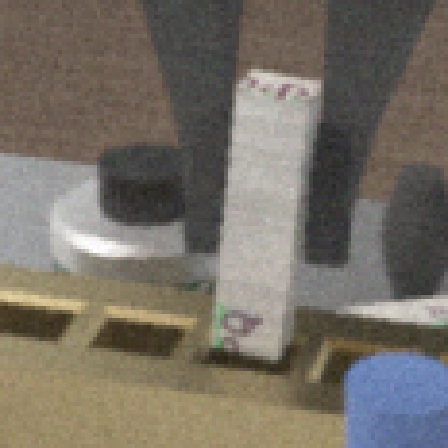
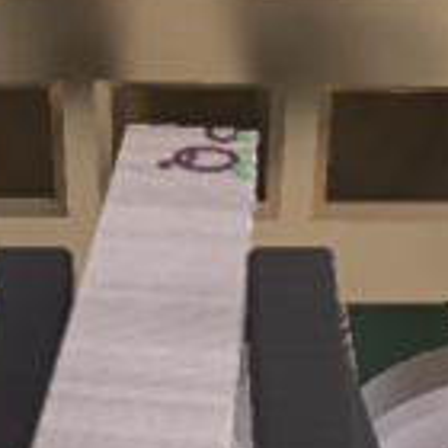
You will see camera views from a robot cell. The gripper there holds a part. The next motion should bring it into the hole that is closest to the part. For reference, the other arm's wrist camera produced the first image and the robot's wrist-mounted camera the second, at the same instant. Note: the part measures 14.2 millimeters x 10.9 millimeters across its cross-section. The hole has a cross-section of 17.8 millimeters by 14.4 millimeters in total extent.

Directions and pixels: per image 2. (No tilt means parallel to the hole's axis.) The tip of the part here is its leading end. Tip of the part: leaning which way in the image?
Right
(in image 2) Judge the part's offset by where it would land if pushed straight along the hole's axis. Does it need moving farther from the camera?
No.
